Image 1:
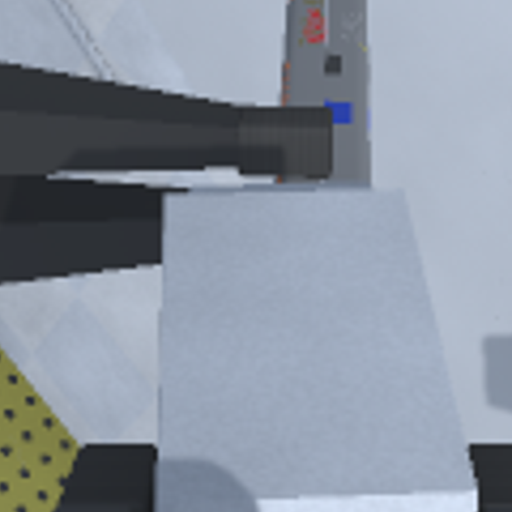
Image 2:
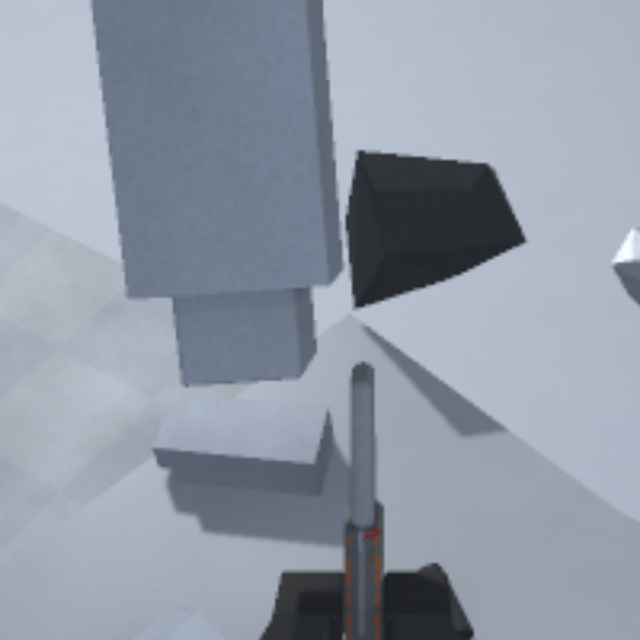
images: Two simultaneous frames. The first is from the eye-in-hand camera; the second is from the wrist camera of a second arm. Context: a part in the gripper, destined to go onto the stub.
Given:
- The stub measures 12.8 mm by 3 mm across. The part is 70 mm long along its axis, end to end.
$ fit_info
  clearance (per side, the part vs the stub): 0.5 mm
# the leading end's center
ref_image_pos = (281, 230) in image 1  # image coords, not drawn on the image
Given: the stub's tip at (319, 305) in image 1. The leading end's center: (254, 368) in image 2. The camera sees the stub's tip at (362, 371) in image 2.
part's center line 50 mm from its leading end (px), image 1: (304, 462)
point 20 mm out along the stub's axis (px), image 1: (316, 397)
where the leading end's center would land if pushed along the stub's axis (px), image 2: (254, 380)
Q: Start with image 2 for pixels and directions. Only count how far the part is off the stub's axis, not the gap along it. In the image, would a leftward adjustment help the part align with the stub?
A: No
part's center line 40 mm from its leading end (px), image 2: (220, 31)
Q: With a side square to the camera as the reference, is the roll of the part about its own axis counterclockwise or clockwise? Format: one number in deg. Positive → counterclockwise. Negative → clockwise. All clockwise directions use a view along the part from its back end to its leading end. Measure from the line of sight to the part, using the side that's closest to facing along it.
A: -8
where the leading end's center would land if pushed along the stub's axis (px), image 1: (281, 223)
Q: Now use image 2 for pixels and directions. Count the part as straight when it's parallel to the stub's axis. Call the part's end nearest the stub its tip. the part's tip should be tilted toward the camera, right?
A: no
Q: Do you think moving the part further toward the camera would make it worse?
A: Yes
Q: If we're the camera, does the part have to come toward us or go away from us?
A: away from us
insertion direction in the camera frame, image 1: [0.02, -0.61, 0.79]
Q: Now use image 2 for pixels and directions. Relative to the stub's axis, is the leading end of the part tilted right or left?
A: right
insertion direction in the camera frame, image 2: [0.00, 0.95, 0.31]
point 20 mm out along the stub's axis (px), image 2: (361, 214)
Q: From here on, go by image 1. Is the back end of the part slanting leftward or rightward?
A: It slants rightward.
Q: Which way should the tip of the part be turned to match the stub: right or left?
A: Right
